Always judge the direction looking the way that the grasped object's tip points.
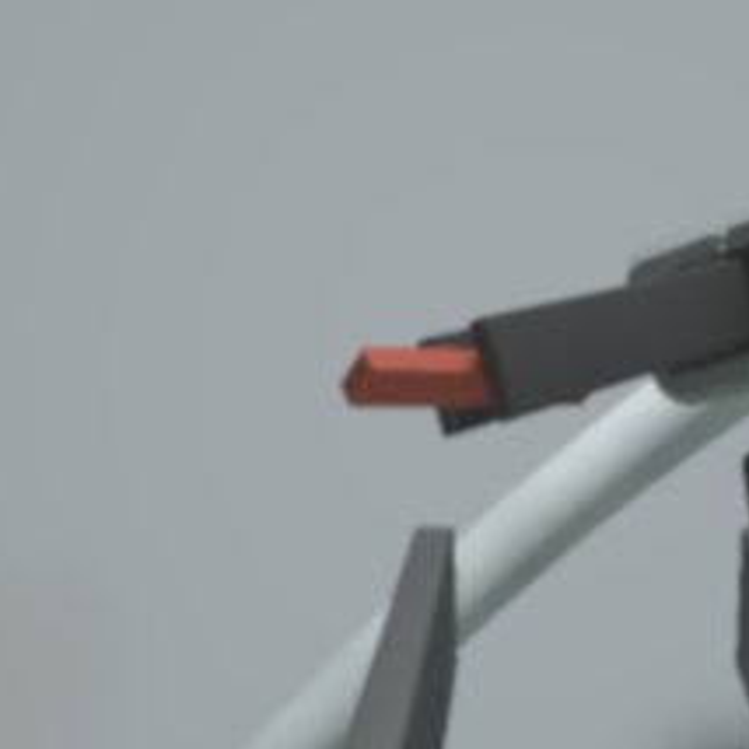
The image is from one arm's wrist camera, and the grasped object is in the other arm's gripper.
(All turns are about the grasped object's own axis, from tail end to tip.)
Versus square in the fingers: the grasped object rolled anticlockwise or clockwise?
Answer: Clockwise
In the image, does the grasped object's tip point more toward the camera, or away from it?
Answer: Toward
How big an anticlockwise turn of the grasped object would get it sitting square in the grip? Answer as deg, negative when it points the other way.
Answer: 30
